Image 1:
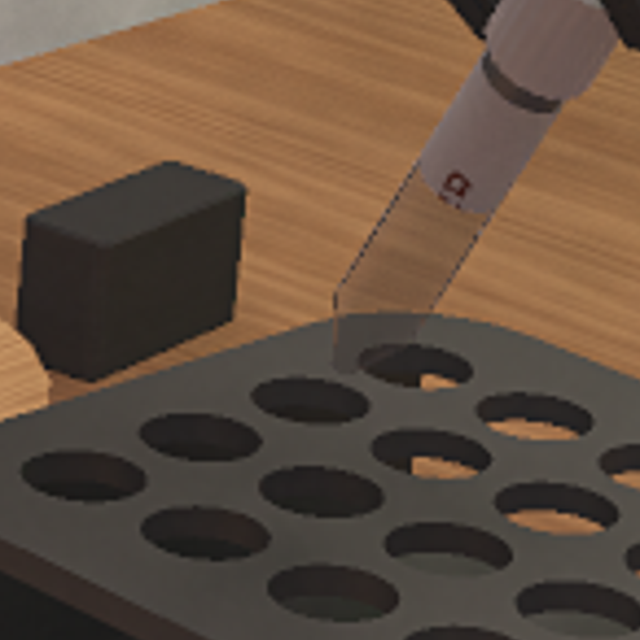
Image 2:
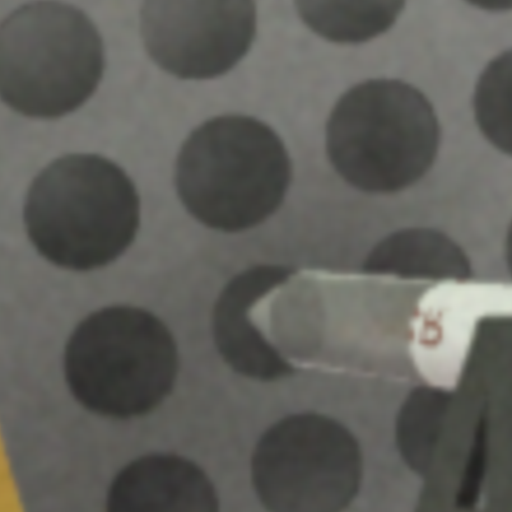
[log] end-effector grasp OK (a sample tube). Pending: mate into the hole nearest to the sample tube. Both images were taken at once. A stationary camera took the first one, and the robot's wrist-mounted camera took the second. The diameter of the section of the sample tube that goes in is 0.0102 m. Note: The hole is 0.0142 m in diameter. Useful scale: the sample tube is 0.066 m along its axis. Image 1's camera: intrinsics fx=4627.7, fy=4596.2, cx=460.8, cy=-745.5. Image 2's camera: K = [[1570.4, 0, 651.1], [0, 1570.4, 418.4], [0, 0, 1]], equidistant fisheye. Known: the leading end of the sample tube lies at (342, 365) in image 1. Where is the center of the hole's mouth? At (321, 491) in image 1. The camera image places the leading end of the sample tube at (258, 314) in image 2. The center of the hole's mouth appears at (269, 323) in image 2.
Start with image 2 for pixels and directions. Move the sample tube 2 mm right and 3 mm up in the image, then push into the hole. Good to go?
Not yet. That move goes the wrong way. Swing the sample tube's rear end 31° left, pivoting on its tip. Move the sample tube 2 mm right and 3 mm down in the image. Then push it straight in.
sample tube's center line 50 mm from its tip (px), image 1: (529, 69)
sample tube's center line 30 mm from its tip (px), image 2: (433, 332)
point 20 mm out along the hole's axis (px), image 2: (283, 345)
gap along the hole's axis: 14 mm
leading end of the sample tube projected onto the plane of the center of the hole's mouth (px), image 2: (251, 301)
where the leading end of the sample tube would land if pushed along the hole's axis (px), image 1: (330, 480)
